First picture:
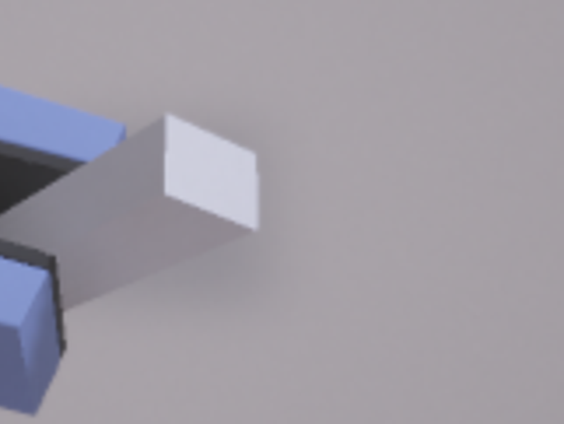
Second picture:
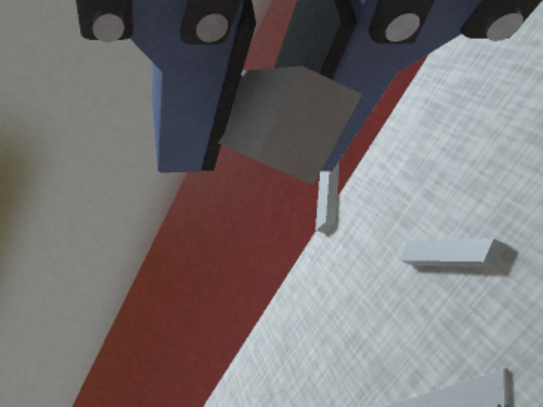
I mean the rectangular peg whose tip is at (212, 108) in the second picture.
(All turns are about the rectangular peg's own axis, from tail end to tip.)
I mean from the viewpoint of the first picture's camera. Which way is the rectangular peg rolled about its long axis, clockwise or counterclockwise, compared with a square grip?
counterclockwise
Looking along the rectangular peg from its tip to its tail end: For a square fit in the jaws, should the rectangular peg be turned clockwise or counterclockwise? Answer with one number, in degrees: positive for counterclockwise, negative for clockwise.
-22
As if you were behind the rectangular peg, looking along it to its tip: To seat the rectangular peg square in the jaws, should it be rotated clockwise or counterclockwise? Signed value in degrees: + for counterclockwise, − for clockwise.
+22
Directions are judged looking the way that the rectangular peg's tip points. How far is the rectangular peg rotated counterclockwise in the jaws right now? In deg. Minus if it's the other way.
-22
